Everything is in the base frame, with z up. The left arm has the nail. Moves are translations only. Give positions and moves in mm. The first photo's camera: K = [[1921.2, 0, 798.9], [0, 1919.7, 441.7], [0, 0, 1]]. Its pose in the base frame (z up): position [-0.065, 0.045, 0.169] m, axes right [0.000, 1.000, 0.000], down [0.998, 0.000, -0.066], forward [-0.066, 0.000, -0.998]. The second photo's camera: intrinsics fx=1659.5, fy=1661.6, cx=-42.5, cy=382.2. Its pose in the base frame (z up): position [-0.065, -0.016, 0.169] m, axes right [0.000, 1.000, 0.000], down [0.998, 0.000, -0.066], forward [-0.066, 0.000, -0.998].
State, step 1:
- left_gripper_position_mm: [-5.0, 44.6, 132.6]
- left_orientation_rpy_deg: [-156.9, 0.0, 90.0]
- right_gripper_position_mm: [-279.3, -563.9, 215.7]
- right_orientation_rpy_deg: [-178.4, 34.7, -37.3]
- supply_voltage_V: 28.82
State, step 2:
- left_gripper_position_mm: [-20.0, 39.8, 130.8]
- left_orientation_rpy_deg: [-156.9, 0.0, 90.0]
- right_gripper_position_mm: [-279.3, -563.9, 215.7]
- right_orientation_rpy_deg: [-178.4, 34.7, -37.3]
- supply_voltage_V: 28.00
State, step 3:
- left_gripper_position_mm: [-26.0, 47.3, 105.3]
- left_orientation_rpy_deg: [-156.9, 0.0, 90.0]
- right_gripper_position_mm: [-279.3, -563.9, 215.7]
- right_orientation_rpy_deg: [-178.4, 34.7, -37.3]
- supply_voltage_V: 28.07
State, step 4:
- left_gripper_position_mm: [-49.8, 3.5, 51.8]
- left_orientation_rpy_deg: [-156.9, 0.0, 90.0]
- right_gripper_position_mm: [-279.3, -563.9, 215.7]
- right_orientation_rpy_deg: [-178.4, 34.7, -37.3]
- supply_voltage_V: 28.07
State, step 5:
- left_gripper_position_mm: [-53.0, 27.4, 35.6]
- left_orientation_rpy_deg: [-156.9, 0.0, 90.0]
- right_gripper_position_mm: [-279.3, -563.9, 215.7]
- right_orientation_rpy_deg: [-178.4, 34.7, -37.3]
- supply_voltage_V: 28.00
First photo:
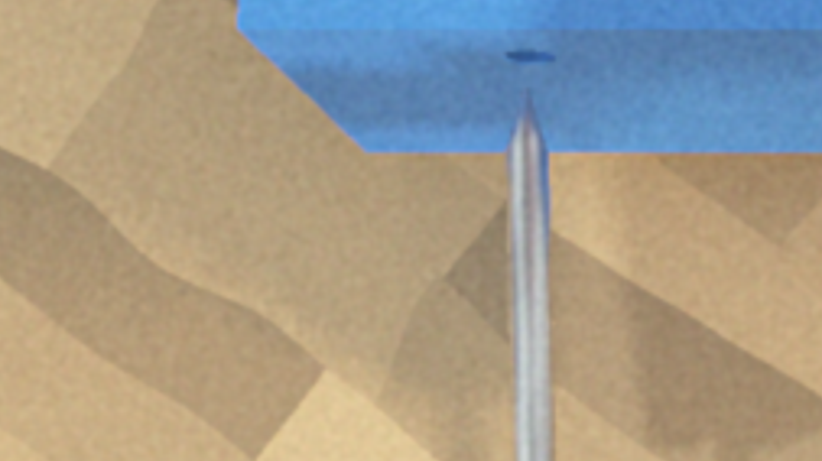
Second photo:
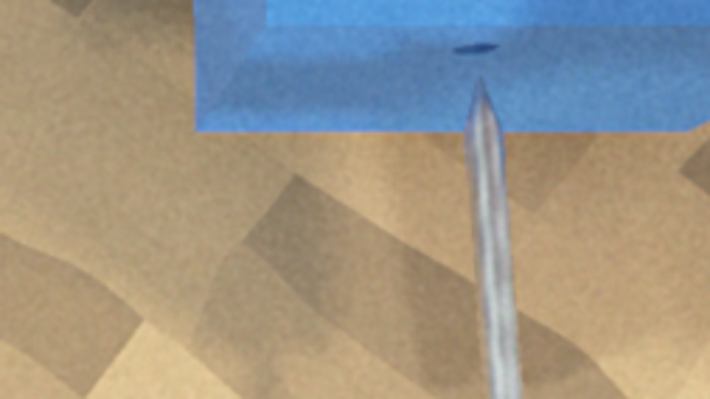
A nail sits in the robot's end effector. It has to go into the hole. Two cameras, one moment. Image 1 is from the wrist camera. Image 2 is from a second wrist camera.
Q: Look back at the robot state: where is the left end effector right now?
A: [-53.0, 27.4, 35.6]
